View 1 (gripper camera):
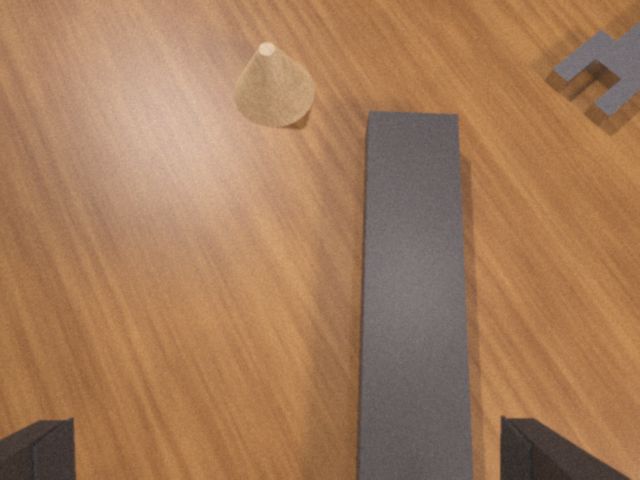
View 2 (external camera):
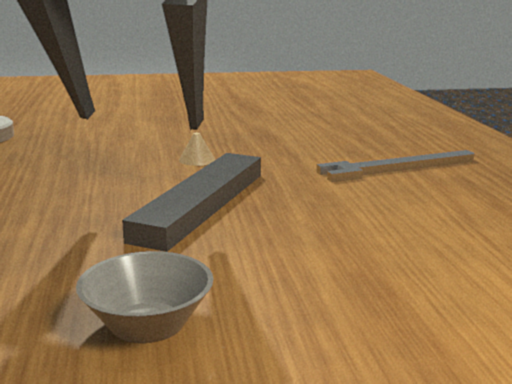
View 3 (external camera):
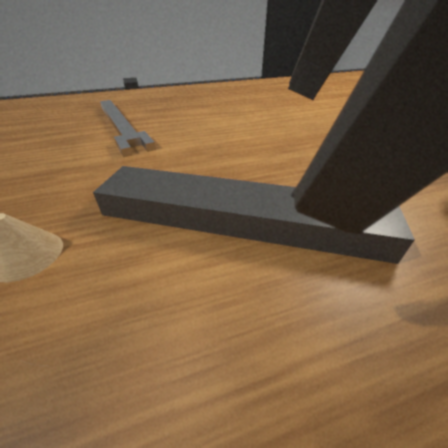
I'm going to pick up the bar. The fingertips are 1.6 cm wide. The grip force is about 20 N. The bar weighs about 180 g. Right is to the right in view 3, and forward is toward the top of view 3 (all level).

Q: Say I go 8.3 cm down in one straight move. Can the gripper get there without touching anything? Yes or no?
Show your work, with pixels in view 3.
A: Path of the gripper's tip: [306, 129] to [278, 263]
Height above the table: 8.9 cm to 0.7 cm
After 6.5 cm, a finger hits the bar at [293, 196].
Answer: No
